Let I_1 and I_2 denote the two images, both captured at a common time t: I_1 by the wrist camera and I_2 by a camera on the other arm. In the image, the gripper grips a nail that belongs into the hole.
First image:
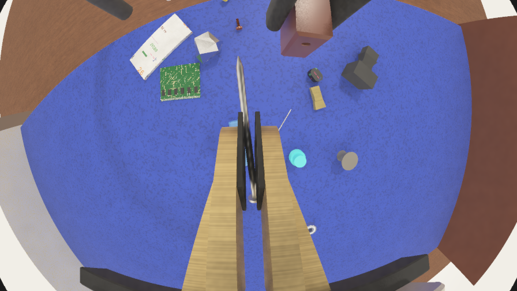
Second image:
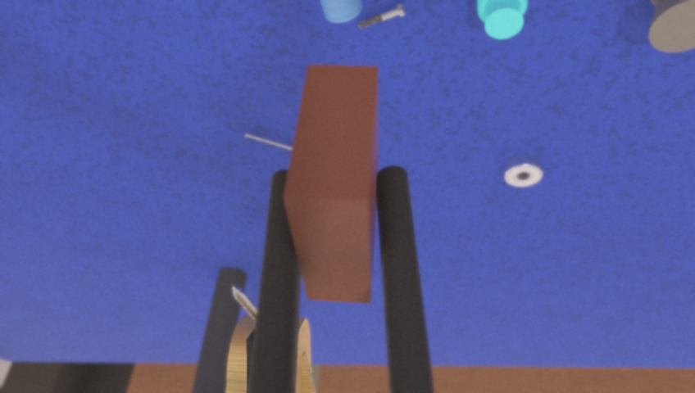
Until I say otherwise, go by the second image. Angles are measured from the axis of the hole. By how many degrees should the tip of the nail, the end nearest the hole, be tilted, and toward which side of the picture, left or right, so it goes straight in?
7° to the right
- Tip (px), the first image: [238, 56]
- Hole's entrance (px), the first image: [305, 44]
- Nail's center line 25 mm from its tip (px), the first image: [247, 133]
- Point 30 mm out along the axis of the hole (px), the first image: [305, 130]
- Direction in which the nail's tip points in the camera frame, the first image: [-0.10, -0.95, -0.30]
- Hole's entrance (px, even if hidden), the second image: [340, 265]
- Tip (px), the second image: [233, 286]
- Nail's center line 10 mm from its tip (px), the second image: [247, 304]
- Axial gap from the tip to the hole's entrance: 6.2 mm
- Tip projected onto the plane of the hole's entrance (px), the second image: [226, 272]
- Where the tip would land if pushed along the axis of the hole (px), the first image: [238, 38]

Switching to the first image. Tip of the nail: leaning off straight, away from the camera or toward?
Toward

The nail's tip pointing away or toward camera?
toward
